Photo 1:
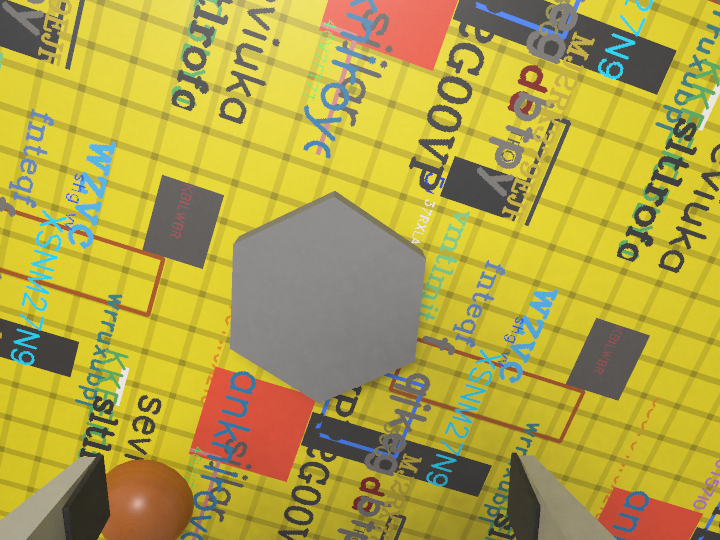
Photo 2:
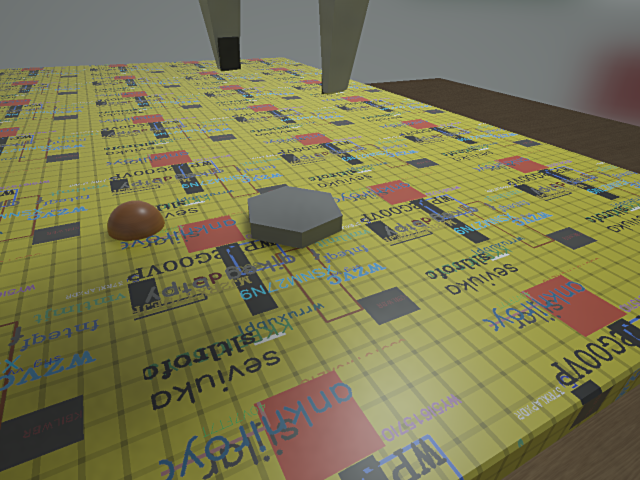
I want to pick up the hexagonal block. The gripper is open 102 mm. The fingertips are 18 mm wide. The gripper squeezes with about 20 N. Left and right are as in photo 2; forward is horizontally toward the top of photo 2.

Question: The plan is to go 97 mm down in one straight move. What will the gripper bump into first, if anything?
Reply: Nothing
